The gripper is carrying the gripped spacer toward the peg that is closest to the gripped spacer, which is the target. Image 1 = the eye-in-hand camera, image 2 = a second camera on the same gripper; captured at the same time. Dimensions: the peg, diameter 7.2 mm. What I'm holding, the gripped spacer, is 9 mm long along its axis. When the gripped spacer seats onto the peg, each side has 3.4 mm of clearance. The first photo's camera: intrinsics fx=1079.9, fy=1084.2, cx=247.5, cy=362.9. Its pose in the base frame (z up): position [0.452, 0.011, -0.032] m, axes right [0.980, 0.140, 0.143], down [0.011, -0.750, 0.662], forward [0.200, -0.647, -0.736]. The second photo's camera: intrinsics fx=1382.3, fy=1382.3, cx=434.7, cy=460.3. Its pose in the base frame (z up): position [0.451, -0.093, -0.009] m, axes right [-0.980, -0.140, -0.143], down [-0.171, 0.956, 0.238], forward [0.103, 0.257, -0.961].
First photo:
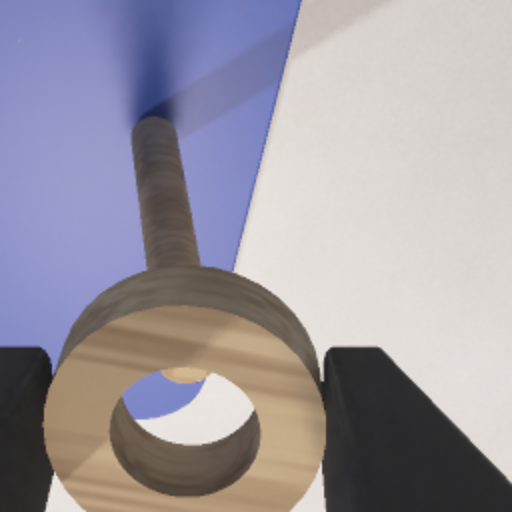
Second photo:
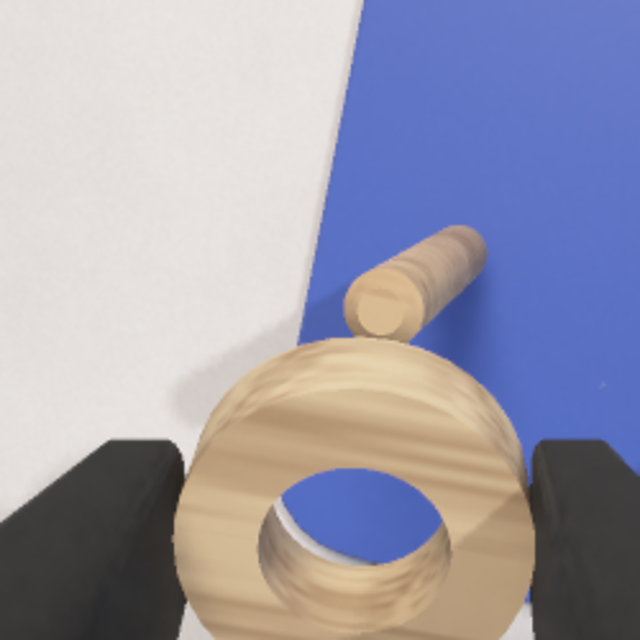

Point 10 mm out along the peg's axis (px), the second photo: (358, 328)
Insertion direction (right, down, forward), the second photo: [0.14, -0.24, 0.96]
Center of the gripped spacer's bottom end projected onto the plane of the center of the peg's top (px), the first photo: (175, 290)
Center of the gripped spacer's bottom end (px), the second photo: (360, 490)
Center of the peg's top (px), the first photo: (189, 369)
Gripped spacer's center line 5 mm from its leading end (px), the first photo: (187, 410)
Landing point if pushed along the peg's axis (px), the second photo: (394, 445)
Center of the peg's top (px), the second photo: (380, 311)
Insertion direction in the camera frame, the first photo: [-0.14, -0.66, 0.74]

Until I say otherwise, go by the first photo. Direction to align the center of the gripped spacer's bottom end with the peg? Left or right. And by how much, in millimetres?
Right, 0.2 mm
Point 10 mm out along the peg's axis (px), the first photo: (198, 429)
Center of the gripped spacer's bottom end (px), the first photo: (189, 385)
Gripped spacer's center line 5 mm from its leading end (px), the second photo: (357, 522)

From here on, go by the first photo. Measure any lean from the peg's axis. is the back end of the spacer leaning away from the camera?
no

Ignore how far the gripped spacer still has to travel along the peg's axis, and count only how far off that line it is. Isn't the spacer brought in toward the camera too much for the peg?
Yes

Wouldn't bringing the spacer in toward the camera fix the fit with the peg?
No

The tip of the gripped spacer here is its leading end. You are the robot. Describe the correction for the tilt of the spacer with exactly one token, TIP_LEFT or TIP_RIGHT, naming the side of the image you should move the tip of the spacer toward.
TIP_LEFT

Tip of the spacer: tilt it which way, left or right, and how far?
7° to the left
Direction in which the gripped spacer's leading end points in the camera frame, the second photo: [0.00, -0.47, 0.88]

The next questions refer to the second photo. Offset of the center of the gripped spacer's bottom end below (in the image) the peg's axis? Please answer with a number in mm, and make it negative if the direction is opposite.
12.0

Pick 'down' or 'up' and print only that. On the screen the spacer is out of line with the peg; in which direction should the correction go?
up

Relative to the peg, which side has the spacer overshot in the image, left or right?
Right

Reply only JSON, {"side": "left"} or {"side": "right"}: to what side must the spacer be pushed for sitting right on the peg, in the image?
{"side": "left"}
